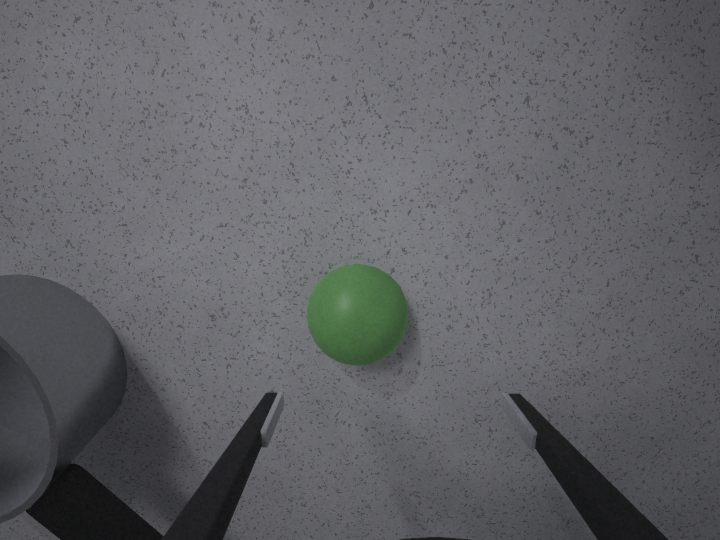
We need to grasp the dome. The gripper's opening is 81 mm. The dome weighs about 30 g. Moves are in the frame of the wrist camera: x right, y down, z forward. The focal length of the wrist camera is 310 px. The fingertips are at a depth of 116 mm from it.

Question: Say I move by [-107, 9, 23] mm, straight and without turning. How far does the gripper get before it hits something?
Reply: About 103 mm

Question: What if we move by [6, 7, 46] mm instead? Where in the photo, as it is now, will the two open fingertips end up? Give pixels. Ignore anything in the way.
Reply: [316, 375] and [471, 375]

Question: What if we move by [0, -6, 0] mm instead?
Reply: [283, 383] and [499, 384]

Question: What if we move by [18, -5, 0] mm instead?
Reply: [333, 383] and [550, 384]

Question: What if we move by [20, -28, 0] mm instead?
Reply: [336, 323] and [554, 323]

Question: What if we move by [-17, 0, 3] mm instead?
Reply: [241, 395] and [452, 396]

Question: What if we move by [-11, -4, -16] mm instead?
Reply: [238, 405] and [488, 406]

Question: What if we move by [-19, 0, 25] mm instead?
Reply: [255, 375] and [433, 376]
